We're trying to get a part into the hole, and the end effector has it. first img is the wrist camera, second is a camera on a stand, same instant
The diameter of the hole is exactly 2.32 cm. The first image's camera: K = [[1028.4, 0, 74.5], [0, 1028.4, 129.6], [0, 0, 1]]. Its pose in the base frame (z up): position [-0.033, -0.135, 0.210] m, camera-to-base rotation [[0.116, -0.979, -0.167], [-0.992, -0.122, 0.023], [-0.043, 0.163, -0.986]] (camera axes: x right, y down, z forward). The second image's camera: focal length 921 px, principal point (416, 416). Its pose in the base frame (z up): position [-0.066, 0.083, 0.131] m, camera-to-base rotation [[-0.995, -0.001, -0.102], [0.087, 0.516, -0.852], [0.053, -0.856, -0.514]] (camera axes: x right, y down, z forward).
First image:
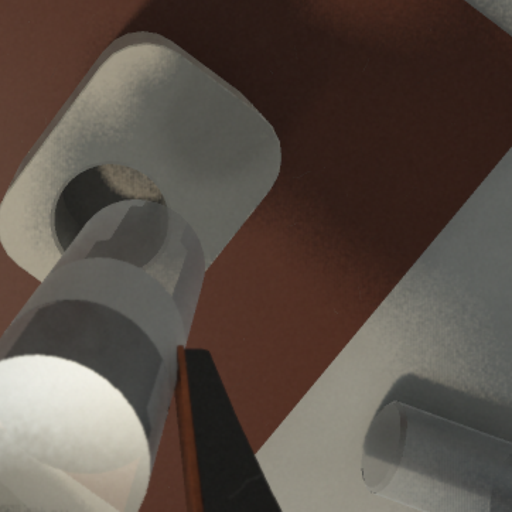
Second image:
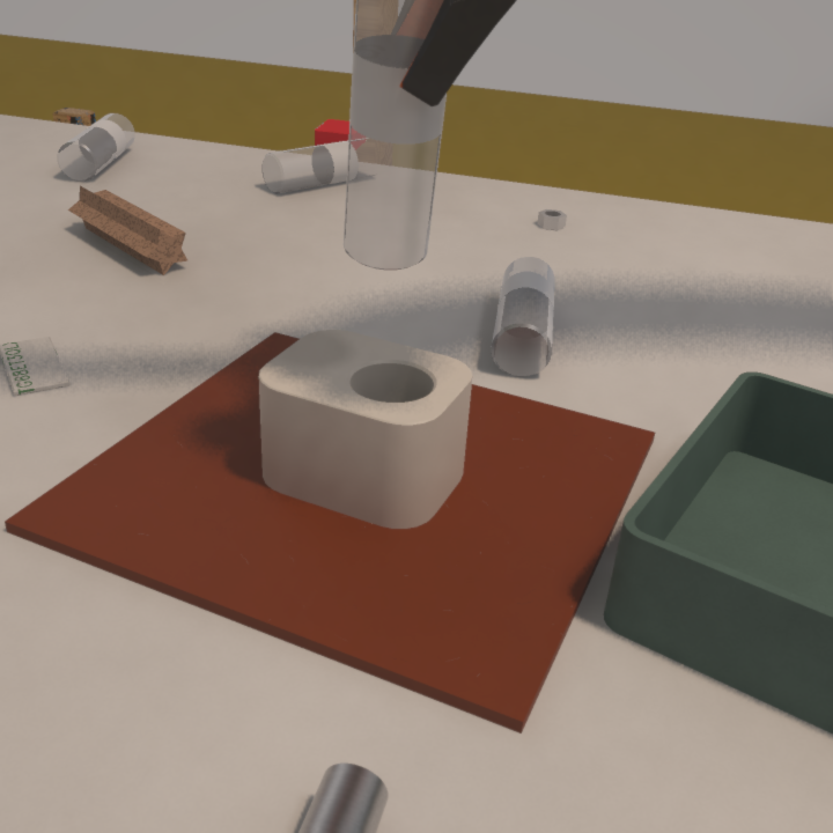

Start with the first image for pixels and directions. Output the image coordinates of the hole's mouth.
(111, 221)

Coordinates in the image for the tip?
(139, 261)

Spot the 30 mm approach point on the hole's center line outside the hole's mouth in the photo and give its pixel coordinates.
(110, 264)

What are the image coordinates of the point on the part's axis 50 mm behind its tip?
(79, 384)

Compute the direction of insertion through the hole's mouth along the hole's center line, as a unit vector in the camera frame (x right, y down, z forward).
[0.04, -0.16, 0.99]

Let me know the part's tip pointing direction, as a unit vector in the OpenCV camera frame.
[0.20, -0.17, 0.96]

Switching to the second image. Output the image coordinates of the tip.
(385, 250)

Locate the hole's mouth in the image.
(392, 380)

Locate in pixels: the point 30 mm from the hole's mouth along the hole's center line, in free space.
(396, 278)

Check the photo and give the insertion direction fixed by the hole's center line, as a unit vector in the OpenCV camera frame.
[-0.05, 0.86, 0.51]

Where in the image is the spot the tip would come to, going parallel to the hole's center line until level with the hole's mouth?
(380, 372)

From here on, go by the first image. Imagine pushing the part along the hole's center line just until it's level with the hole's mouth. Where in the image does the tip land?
(136, 210)

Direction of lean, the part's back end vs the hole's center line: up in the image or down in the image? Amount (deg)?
down, 1°

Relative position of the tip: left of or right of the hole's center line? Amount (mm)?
right, 5 mm

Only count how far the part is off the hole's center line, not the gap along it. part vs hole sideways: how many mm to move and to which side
5 mm, left

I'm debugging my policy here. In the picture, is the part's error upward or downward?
Upward

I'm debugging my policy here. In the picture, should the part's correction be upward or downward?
Downward

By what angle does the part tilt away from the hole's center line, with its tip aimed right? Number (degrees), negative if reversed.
+9

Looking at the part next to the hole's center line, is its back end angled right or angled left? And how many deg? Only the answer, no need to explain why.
left, 9°

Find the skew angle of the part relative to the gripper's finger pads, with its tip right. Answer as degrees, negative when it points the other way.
+12

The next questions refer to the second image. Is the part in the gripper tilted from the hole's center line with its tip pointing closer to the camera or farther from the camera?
farther

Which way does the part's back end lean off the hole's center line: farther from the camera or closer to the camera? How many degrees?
closer, 9°
